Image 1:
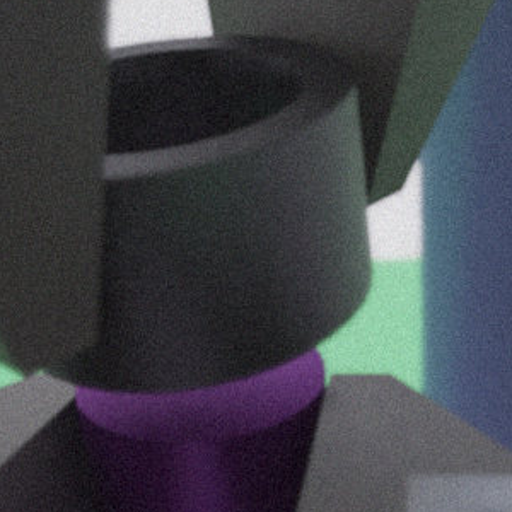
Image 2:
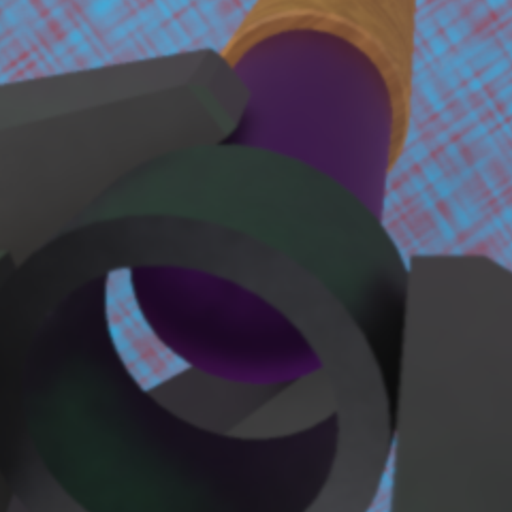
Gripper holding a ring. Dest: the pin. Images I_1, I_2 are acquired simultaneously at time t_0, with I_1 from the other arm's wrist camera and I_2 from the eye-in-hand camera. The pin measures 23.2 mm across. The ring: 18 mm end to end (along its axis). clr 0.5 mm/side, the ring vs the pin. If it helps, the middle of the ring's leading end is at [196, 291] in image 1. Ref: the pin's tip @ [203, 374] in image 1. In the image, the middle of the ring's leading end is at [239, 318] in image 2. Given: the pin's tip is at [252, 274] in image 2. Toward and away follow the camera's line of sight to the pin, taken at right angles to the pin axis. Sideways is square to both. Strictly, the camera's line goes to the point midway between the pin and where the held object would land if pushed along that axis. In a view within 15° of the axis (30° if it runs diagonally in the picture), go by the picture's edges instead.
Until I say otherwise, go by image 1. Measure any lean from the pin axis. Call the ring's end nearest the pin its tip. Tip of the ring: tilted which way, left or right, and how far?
5° to the right
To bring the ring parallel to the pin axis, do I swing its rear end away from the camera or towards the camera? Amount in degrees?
Away, 4 degrees
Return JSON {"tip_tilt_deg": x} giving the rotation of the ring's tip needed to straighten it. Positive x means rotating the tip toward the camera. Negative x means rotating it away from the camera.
{"tip_tilt_deg": 4}
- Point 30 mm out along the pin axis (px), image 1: [163, 38]
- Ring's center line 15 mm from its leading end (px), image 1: [159, 127]
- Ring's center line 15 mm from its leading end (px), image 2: [189, 399]
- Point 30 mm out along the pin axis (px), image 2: [197, 440]
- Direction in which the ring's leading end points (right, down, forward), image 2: [0.11, -0.37, 0.92]
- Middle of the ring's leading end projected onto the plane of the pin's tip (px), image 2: [252, 279]
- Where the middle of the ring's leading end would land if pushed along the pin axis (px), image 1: [206, 375]
